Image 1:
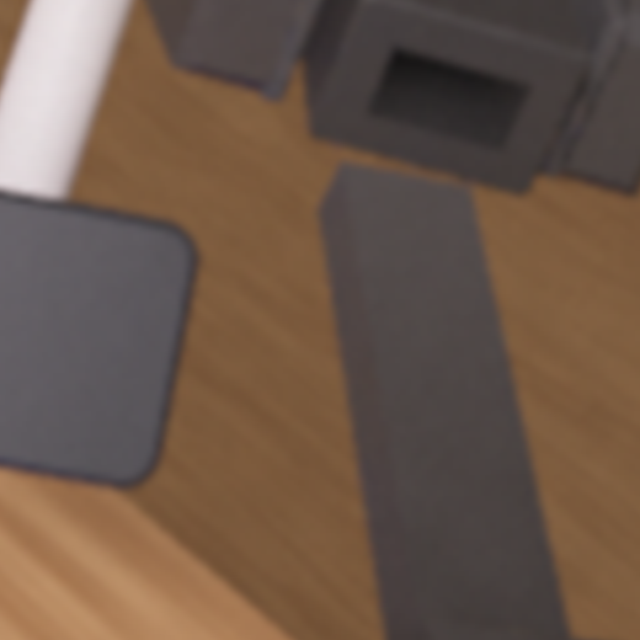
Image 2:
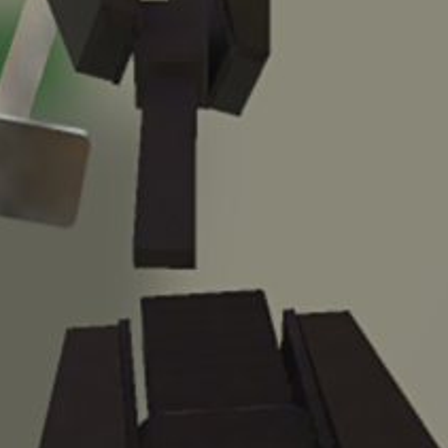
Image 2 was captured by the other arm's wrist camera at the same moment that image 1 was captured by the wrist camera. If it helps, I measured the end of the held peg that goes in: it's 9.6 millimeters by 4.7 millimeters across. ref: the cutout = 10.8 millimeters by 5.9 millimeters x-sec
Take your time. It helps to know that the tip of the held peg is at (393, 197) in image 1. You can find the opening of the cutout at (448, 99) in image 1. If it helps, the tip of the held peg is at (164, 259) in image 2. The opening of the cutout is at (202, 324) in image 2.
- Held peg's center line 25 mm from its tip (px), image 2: (168, 145)
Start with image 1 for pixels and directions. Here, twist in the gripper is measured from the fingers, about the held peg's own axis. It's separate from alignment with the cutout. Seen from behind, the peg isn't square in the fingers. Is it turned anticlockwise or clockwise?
clockwise
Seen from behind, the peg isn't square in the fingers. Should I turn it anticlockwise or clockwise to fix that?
anticlockwise
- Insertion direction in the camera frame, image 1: [0.00, -0.53, 0.85]
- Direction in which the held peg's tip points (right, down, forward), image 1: [-0.06, -0.69, 0.72]
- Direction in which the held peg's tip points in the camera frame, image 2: [-0.09, 0.68, -0.73]
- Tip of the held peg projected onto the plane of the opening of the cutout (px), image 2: (171, 312)
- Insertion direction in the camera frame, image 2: [0.01, 0.53, -0.85]
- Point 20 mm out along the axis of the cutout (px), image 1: (480, 248)
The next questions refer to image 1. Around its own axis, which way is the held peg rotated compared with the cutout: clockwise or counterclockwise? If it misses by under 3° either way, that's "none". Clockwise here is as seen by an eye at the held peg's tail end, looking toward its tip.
none
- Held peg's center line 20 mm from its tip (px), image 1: (435, 415)
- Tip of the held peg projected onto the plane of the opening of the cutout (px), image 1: (380, 114)
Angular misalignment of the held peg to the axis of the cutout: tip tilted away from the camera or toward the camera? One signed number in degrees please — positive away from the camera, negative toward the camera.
-12
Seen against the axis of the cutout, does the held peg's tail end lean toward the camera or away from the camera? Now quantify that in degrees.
12° away
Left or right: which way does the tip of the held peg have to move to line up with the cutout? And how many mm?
5.1 mm right
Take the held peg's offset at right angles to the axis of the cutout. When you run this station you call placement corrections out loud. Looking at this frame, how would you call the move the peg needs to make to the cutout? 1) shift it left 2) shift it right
2
